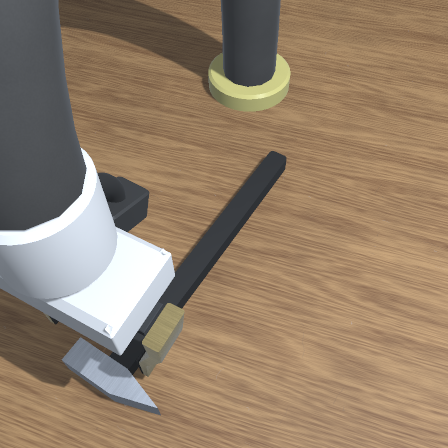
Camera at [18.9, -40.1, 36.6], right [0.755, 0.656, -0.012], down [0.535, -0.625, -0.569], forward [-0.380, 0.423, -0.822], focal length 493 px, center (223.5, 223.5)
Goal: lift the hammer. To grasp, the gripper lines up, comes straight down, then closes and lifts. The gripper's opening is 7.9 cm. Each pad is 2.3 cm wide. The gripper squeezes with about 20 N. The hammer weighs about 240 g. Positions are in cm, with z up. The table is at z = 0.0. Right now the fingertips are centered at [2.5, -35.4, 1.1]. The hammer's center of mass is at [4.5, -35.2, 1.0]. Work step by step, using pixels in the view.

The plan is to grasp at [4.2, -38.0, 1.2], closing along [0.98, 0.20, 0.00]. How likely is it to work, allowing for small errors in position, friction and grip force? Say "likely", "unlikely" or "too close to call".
Open fingertips: [52, 350] and [139, 403]
Their height above the table: 1.2 cm
Way in: a finger hits the hammer at [144, 391].
Answer: unlikely
